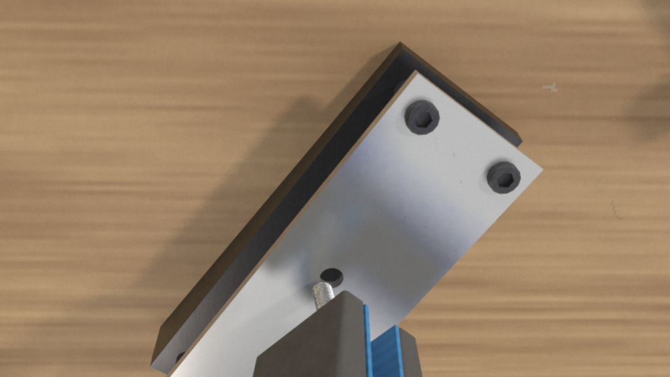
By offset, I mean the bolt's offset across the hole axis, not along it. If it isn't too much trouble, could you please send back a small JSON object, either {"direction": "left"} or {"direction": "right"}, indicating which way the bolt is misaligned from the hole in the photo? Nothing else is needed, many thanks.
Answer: {"direction": "left"}
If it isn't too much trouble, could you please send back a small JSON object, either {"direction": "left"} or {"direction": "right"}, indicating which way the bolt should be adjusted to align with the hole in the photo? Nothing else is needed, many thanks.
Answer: {"direction": "right"}
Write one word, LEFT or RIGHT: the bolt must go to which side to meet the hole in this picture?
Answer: RIGHT
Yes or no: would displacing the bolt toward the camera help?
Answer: Yes
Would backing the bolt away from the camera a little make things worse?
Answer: Yes
